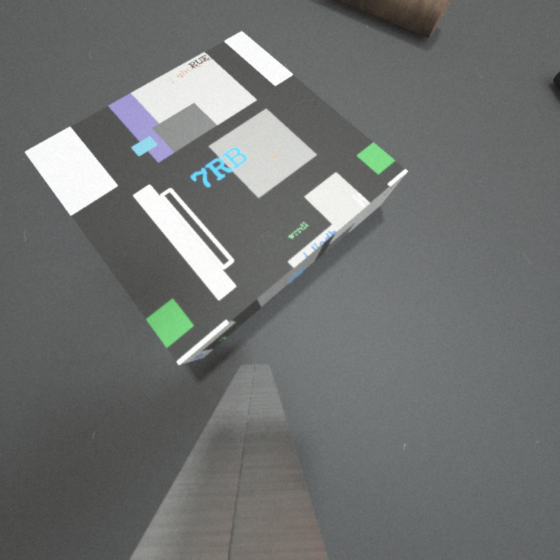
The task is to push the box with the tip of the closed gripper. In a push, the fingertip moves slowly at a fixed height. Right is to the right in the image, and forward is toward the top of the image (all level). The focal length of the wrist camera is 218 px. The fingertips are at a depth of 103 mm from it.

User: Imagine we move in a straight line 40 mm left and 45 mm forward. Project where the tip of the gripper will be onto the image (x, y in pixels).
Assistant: [180, 274]

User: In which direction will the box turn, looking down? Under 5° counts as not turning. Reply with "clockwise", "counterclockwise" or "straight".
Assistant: clockwise

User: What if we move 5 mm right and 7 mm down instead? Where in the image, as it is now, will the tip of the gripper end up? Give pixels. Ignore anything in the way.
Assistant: [266, 365]

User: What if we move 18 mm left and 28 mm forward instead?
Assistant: [221, 307]
